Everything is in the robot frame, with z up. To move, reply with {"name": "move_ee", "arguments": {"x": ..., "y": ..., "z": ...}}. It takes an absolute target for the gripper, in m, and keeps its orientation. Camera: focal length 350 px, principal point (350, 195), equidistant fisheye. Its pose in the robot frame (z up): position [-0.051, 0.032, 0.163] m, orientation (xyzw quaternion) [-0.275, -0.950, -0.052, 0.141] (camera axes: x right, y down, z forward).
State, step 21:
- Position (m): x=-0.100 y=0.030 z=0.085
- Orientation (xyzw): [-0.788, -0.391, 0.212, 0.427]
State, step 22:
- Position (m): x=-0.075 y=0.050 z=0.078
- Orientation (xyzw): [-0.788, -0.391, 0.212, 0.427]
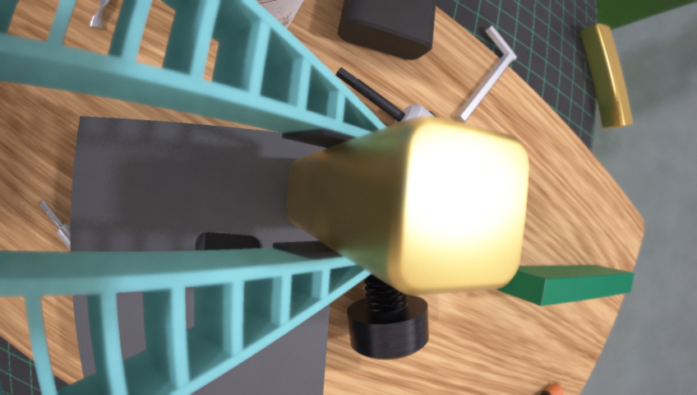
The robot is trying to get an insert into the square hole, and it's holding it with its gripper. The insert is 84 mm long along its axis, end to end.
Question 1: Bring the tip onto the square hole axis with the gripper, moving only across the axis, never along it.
{"name": "move_ee", "arguments": {"x": -0.033, "y": 0.054, "z": 0.078}}

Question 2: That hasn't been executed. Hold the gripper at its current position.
{"name": "move_ee", "arguments": {"x": -0.075, "y": 0.050, "z": 0.078}}

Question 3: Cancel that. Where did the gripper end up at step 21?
x=-0.100 y=0.030 z=0.085
